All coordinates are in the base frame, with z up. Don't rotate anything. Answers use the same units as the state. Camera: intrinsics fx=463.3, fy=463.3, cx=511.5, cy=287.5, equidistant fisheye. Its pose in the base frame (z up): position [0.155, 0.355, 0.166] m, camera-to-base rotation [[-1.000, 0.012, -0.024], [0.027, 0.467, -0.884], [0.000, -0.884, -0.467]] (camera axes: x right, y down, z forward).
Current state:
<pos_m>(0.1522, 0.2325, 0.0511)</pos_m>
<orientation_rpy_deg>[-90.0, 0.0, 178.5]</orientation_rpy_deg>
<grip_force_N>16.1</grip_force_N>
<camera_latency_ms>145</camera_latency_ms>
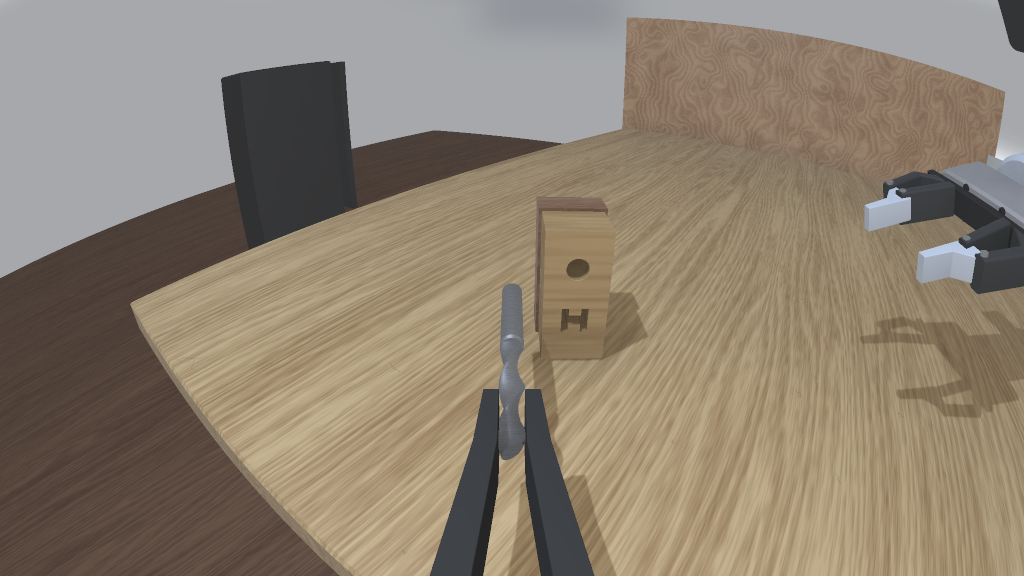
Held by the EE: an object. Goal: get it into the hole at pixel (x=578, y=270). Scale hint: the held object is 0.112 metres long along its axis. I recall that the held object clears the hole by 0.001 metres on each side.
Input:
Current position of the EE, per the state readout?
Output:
(0.1522, 0.2325, 0.0511)
